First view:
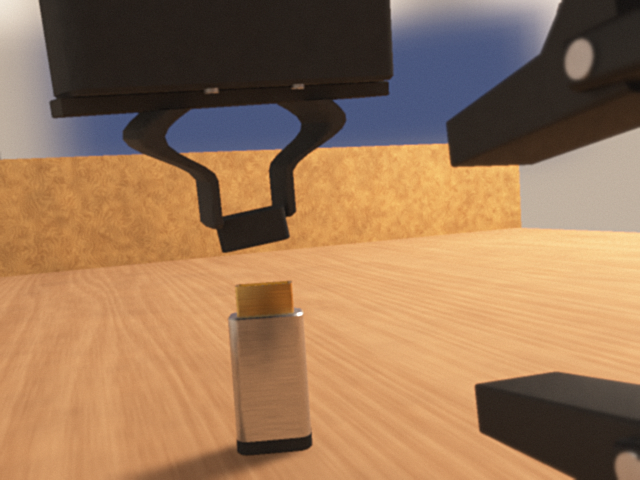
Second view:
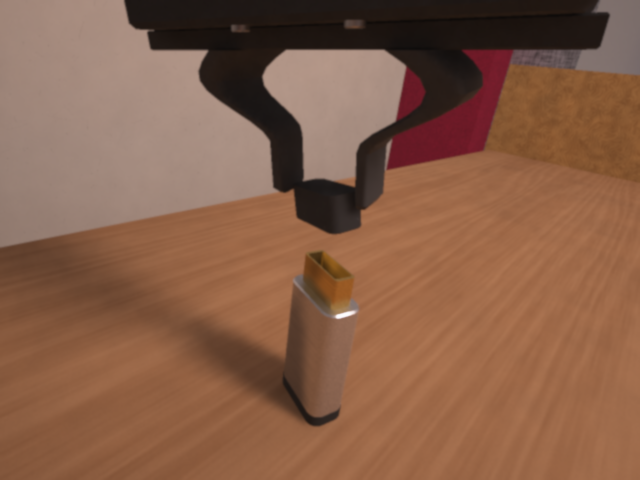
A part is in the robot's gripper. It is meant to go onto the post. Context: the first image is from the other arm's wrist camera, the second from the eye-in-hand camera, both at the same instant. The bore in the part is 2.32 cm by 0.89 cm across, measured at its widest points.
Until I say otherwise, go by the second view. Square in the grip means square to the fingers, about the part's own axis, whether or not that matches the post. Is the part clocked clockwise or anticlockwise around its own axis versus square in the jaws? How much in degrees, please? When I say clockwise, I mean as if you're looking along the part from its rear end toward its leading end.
28 degrees clockwise

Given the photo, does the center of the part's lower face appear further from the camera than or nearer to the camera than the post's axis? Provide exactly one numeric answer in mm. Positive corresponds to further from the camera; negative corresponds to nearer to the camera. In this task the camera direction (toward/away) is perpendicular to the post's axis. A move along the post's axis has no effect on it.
0.0

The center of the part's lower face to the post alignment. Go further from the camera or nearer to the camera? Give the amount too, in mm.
0.0 mm

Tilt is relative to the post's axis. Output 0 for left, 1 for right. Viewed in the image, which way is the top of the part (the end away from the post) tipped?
0

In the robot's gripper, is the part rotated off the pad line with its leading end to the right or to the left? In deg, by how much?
7 degrees right
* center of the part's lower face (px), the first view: (256, 243)
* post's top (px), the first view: (263, 283)
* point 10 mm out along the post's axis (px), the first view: (261, 258)
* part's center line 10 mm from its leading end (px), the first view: (250, 218)
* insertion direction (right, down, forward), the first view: [0.06, 1.00, 0.07]
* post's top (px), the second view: (329, 264)
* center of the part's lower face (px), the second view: (327, 221)
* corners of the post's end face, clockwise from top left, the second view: (304, 252), (322, 249), (356, 277), (336, 281)
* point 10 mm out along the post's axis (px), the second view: (332, 239)
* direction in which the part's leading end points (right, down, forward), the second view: [0.08, 0.93, 0.36]
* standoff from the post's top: 16.6 mm
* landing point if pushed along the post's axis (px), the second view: (321, 263)
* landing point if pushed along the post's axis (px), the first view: (259, 284)

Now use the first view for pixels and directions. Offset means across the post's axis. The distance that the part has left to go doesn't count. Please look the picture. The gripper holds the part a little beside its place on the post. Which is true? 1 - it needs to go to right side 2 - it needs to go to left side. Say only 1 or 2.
1

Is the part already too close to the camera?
Yes

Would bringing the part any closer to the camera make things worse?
Yes
